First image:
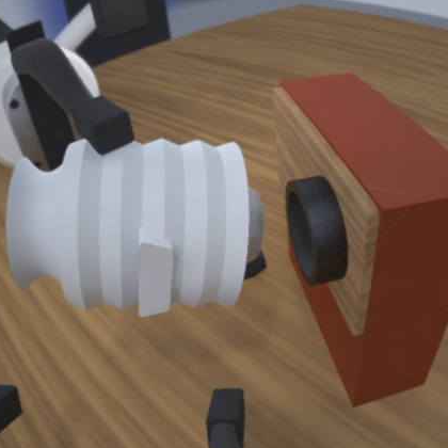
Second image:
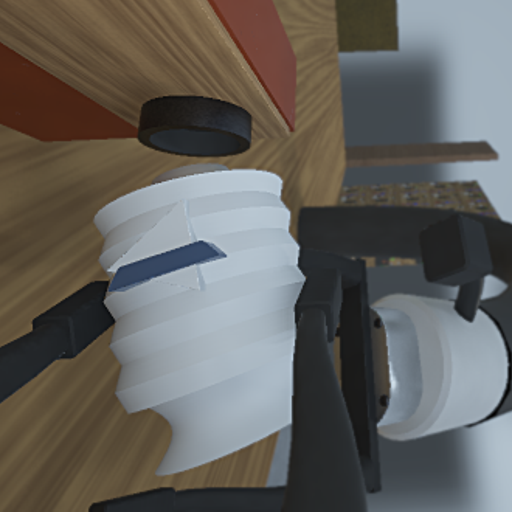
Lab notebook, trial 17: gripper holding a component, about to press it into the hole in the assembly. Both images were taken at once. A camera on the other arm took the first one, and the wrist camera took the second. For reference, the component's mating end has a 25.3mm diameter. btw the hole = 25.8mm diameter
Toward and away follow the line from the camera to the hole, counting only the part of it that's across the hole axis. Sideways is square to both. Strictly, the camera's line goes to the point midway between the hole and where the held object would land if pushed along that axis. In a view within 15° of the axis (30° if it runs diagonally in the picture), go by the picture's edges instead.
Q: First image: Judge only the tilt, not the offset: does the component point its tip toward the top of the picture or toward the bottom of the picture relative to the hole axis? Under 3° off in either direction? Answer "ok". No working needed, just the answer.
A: Down

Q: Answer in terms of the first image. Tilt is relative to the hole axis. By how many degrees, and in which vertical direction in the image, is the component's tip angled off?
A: 12° down

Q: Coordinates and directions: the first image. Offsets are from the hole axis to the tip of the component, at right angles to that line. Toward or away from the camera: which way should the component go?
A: Toward the camera

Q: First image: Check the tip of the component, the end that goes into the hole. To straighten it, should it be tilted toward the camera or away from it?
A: Toward the camera

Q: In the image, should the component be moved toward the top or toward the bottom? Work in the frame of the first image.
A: Bottom

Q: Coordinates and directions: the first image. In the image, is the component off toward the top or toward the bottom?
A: Top
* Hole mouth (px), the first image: [299, 233]
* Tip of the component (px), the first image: [253, 225]
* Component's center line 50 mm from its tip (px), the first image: [84, 223]
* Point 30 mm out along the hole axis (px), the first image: [200, 255]
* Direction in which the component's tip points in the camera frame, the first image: [0.95, -0.01, 0.33]
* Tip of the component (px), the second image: [191, 177]
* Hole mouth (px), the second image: [196, 143]
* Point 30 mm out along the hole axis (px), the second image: [187, 240]
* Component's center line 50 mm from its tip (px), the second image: [226, 356]
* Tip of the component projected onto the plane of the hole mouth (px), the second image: [195, 136]
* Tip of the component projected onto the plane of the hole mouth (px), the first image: [293, 216]
